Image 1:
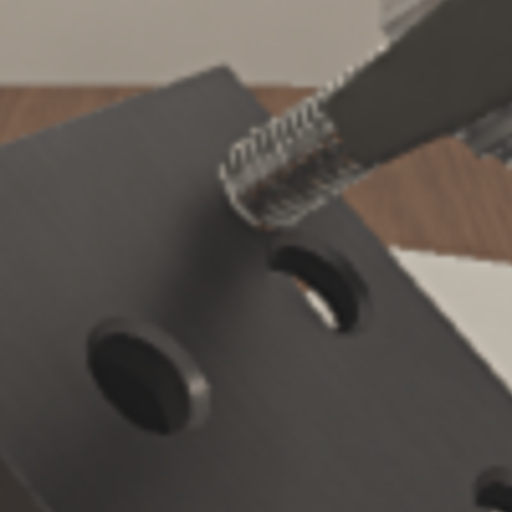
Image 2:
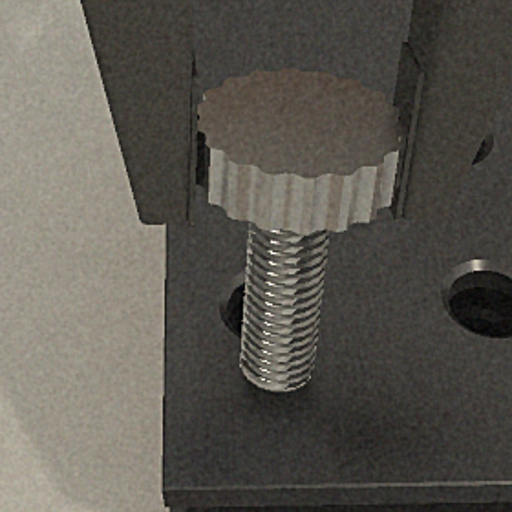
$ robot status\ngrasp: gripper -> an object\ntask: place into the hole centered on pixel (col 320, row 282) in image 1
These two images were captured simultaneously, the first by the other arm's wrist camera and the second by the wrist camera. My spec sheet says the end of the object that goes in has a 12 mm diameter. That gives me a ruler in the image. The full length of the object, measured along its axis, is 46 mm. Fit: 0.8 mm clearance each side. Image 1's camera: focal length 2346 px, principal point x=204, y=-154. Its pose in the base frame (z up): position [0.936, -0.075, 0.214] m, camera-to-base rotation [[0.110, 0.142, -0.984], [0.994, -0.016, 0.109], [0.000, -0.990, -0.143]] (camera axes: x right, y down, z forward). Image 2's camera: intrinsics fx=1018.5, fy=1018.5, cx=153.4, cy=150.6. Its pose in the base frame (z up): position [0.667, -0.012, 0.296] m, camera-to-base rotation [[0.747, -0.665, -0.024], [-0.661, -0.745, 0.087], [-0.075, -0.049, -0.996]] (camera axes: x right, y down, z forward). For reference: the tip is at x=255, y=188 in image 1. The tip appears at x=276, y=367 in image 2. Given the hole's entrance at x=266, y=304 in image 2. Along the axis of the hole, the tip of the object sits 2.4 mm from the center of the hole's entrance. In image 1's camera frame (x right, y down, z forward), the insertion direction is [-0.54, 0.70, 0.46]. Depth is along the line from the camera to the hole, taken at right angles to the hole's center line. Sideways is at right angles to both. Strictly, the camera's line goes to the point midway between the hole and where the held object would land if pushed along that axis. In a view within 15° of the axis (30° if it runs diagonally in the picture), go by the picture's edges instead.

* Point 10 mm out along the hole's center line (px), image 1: x=366, y=231
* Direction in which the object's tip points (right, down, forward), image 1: [-0.64, 0.50, 0.58]
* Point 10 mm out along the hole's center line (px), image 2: x=265, y=269
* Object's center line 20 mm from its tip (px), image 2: x=285, y=270
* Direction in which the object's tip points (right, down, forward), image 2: [0.00, 0.84, 0.54]
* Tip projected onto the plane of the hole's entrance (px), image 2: x=276, y=374
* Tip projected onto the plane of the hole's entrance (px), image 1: x=244, y=200
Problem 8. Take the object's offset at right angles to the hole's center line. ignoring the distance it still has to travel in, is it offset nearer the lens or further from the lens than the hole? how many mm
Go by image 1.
further from the lens, 2 mm
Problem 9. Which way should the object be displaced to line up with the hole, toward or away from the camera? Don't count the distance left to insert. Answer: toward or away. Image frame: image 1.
toward
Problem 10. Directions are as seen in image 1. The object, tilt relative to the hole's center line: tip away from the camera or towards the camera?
Away
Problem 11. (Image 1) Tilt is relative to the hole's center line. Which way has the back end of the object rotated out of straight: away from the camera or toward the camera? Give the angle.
Toward the camera, 7°
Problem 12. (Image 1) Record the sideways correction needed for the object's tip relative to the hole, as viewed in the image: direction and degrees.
Right, 13°
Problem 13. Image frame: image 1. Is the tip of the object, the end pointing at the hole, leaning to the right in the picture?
No
